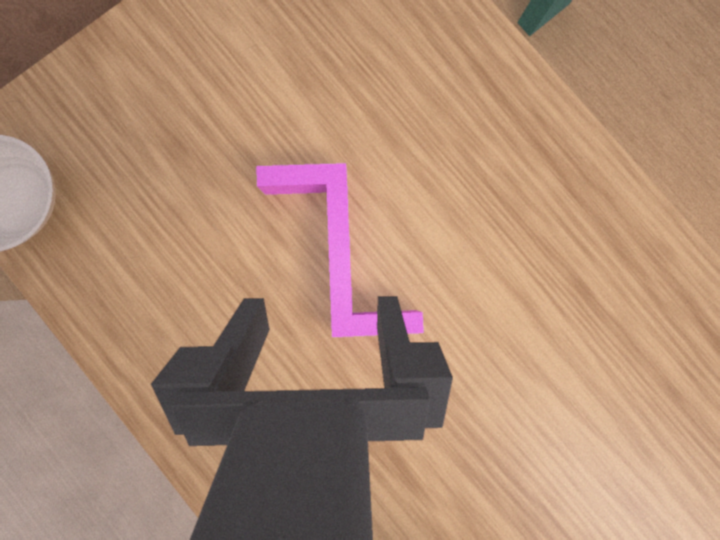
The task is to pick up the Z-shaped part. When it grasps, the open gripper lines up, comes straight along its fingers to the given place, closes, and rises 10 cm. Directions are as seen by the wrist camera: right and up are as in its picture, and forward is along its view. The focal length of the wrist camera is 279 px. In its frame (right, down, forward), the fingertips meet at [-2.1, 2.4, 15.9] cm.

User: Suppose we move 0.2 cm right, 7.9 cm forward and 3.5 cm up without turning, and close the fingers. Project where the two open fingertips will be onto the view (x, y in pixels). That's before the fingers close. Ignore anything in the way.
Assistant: [301, 256] and [373, 255]

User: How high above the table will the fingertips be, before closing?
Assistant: 3.2 cm

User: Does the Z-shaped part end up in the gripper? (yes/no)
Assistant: no
